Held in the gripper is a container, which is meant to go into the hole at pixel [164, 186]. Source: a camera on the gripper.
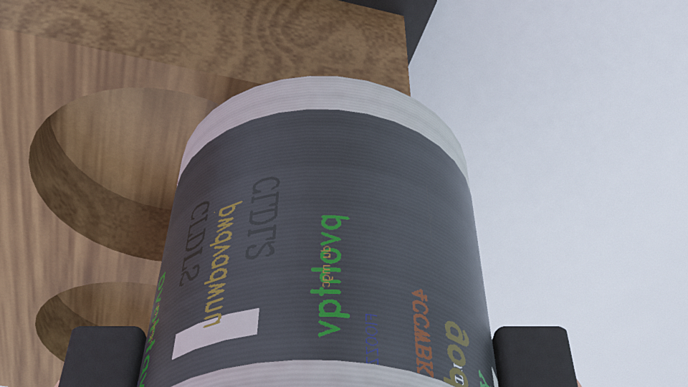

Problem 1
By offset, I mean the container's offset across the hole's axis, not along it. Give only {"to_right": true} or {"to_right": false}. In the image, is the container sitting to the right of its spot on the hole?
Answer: {"to_right": true}

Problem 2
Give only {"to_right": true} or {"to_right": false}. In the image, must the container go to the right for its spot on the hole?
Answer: {"to_right": false}

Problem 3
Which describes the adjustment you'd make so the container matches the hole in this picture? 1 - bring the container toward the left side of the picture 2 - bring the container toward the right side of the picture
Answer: 1

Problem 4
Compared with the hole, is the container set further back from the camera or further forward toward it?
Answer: Further forward

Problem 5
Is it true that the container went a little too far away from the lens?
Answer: No
